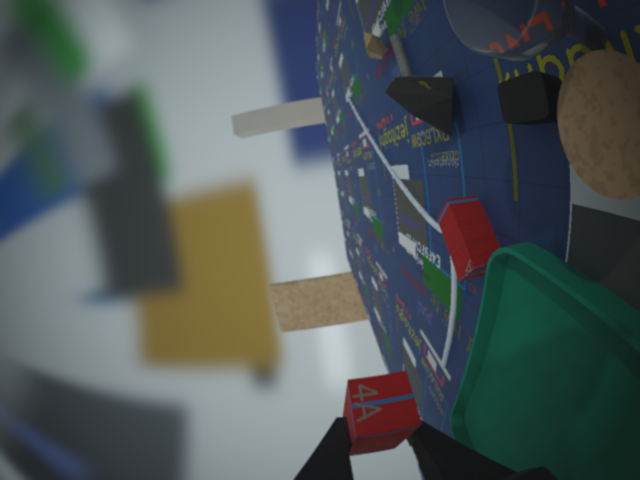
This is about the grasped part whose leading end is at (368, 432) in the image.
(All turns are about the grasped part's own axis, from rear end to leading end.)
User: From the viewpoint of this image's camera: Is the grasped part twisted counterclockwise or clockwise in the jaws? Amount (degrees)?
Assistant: 5° counterclockwise
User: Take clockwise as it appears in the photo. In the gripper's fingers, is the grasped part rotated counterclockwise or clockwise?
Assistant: counterclockwise
